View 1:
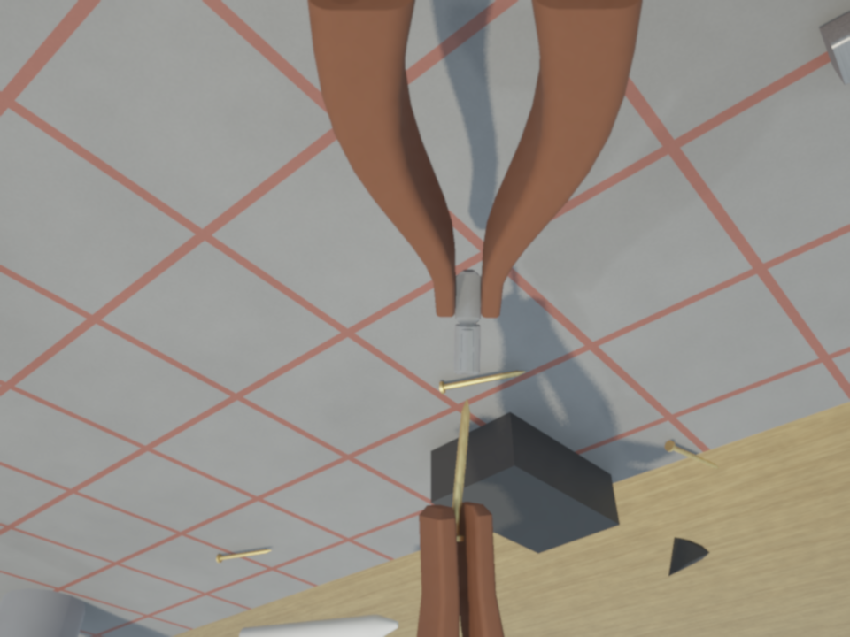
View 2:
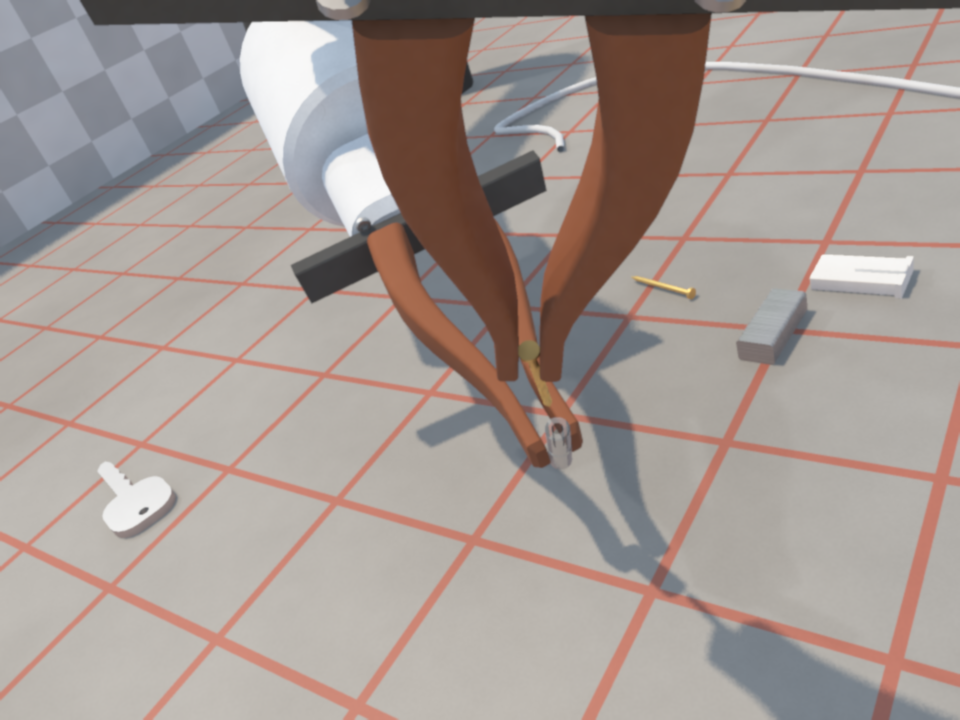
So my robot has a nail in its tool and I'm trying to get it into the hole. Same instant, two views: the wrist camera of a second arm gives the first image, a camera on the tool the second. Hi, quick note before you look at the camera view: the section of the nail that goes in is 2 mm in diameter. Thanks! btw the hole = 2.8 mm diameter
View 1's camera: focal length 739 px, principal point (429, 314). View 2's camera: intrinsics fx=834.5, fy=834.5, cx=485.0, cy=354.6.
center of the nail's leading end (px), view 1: (467, 399)
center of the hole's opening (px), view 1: (466, 373)
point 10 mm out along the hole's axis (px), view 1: (466, 418)
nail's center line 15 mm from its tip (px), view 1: (460, 468)
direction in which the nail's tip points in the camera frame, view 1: [0.11, -0.97, 0.20]
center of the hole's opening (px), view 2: (557, 428)
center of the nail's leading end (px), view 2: (549, 406)
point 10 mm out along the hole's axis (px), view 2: (555, 412)
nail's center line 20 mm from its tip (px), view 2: (536, 371)
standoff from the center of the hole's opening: 5.9 mm
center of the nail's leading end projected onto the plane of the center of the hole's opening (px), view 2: (550, 415)
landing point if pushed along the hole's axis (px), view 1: (467, 372)
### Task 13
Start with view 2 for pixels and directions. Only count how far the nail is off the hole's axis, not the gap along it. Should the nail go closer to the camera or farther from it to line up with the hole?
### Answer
Closer
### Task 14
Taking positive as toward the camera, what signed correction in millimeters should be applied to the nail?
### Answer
+3.3 mm
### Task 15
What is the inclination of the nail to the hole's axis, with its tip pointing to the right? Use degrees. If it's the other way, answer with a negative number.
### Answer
5
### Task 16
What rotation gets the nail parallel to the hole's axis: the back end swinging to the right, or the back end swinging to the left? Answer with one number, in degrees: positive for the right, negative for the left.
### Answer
5
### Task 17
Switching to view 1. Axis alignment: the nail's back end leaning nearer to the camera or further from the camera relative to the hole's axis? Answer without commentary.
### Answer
nearer
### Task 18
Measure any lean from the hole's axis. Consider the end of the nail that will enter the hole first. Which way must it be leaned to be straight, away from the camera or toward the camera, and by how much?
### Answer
Toward the camera, 2°
